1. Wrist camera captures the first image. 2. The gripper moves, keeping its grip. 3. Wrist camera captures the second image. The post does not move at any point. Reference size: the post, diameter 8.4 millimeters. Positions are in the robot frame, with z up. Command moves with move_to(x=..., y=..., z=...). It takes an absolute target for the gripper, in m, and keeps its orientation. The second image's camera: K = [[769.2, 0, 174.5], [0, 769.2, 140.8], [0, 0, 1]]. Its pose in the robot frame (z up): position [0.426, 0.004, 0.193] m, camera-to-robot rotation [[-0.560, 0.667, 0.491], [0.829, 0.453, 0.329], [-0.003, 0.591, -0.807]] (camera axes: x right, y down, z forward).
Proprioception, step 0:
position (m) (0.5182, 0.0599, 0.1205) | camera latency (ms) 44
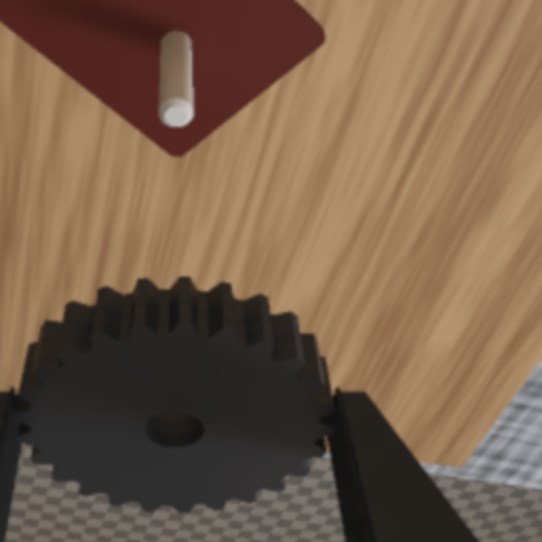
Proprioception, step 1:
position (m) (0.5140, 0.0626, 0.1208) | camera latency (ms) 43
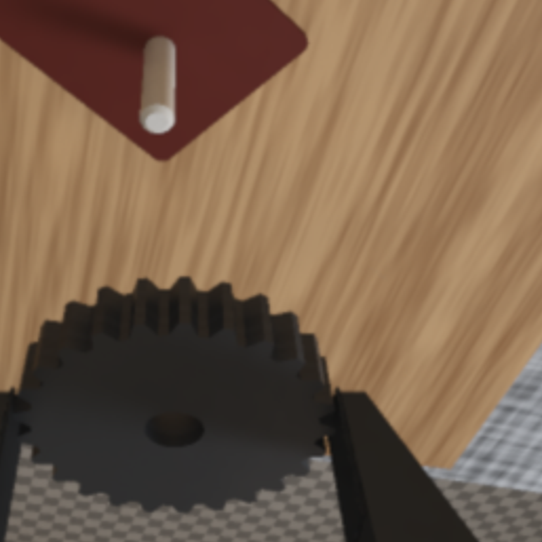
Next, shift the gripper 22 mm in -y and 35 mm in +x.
move_to(x=0.5490, y=0.0406, z=0.1208)
